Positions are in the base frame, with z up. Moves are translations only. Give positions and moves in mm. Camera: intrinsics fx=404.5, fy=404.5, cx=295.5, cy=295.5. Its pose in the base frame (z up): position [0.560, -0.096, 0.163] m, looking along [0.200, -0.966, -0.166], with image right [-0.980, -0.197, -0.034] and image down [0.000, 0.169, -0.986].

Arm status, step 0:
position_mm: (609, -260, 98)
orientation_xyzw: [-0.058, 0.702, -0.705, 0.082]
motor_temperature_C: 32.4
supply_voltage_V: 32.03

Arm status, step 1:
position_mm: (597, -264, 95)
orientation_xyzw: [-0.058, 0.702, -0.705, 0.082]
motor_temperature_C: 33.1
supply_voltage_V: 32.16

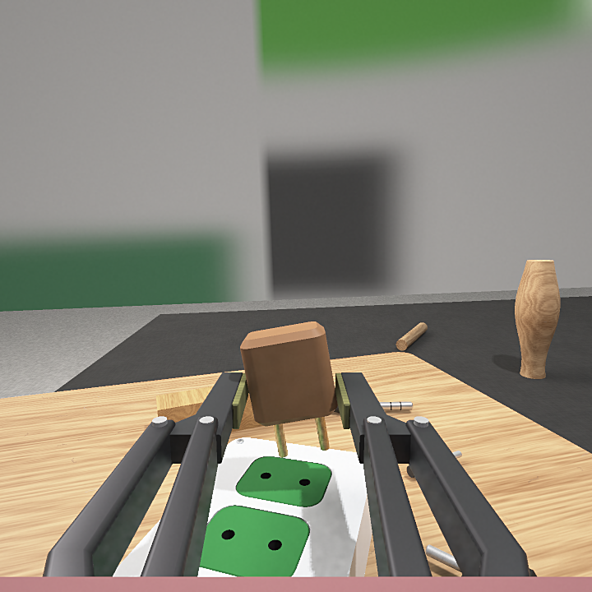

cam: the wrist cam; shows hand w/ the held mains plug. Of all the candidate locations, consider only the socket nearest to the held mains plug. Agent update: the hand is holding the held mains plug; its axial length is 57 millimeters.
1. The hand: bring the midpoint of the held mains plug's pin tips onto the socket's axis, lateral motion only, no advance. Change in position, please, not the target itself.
(9, 0, 0)
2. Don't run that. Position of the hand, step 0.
(609, -260, 98)
